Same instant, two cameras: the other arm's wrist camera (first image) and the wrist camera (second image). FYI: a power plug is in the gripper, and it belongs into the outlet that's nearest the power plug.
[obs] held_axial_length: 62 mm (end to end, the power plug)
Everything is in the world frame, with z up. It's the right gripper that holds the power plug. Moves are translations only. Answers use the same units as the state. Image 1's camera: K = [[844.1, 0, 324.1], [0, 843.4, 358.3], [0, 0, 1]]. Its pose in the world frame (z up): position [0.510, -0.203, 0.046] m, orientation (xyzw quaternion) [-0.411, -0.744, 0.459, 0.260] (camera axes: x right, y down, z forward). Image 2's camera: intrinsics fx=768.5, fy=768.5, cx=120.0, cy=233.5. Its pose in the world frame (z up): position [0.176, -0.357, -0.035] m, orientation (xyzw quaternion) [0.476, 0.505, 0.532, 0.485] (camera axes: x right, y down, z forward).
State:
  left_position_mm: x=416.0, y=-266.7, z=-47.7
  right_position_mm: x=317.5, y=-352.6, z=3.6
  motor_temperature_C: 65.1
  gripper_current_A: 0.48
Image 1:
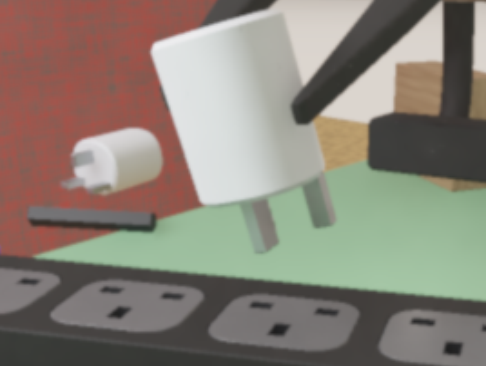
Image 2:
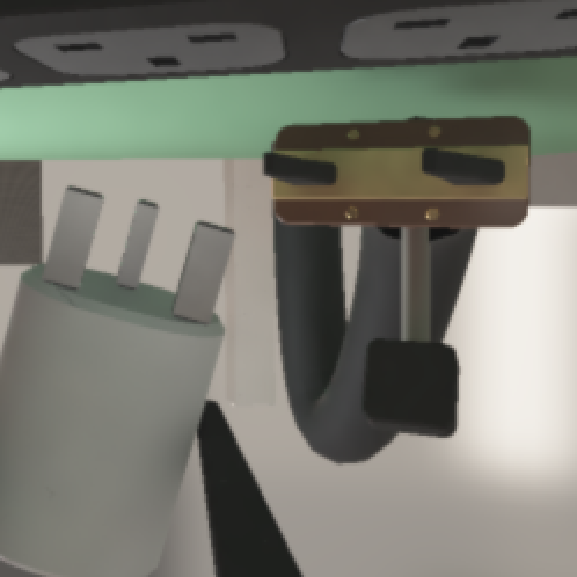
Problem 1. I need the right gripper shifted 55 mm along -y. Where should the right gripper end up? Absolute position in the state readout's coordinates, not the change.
x=317.5, y=-407.6, z=3.6

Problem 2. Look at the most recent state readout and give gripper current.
0.48 A
